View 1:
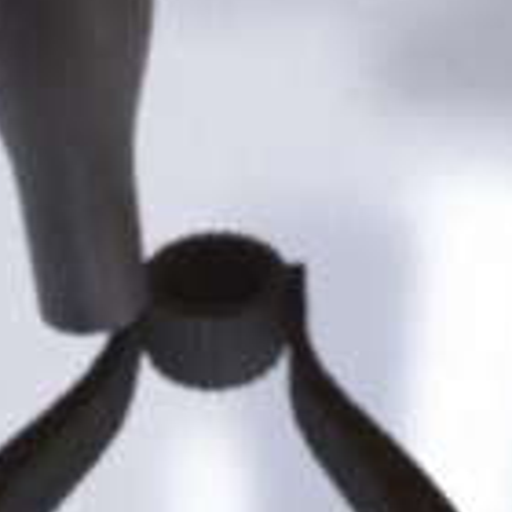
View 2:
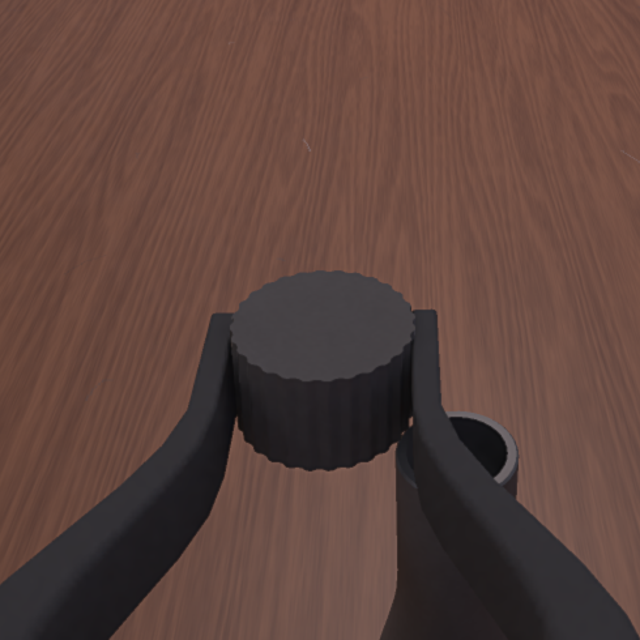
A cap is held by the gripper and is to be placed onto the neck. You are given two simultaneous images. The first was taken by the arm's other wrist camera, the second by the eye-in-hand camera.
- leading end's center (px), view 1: (214, 272)
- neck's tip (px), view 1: (94, 301)
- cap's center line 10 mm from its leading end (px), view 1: (216, 327)
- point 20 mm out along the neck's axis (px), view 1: (110, 413)
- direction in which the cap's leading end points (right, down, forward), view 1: [0.04, -0.88, -0.48]
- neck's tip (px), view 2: (457, 451)
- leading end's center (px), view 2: (325, 407)
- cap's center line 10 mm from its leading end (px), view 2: (324, 340)
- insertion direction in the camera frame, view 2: [-0.02, 0.88, 0.48]
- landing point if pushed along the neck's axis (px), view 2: (326, 412)
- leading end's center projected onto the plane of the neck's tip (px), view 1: (214, 267)
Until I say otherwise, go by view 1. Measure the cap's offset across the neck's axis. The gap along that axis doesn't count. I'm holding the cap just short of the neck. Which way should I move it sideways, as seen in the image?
Left.
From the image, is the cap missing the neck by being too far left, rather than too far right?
No
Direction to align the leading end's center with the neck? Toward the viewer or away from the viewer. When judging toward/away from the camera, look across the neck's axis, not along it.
toward
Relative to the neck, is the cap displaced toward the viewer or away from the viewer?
Away from the viewer
